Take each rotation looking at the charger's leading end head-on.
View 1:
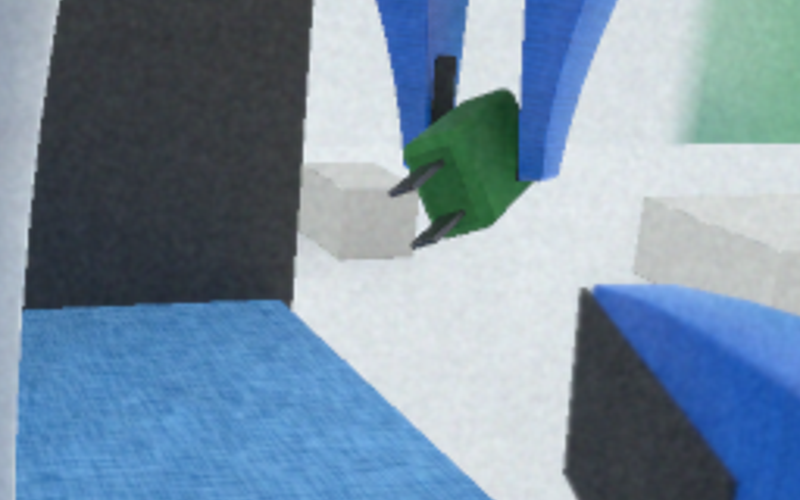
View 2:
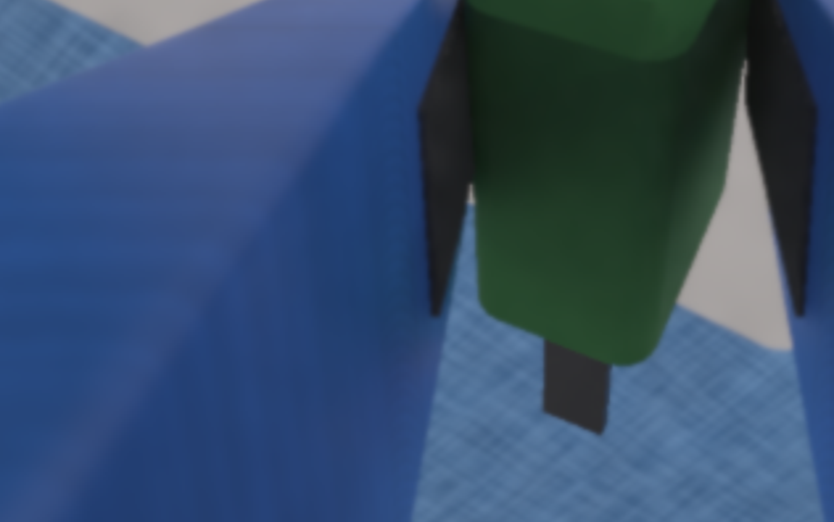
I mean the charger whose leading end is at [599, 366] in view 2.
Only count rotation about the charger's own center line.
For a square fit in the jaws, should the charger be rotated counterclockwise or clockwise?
Clockwise
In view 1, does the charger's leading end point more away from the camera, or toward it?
Toward
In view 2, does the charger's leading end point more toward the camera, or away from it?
Away
